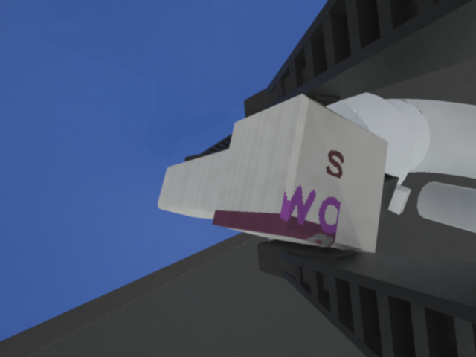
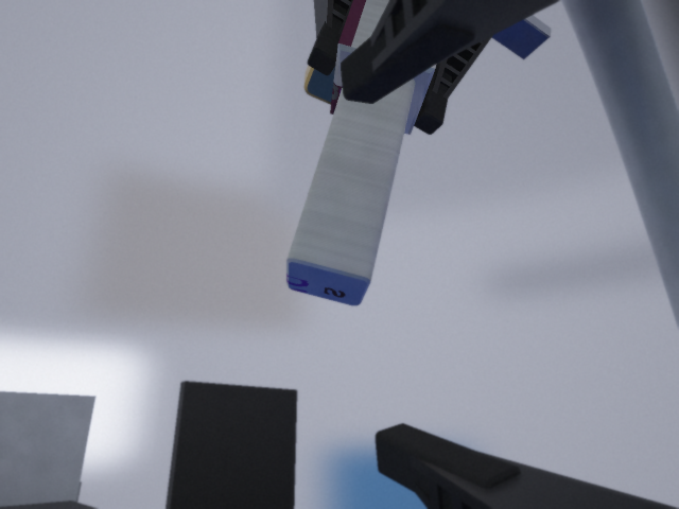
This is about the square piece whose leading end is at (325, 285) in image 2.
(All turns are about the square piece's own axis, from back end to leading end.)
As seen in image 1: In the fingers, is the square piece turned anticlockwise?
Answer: no
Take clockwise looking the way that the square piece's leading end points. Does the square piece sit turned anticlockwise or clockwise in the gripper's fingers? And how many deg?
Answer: clockwise, 19 degrees
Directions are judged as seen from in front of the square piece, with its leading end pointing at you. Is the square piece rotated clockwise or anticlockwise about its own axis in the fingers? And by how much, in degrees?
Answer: anticlockwise, 19 degrees
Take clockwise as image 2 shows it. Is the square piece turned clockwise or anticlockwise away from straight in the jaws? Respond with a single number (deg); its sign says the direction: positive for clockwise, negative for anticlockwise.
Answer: -19
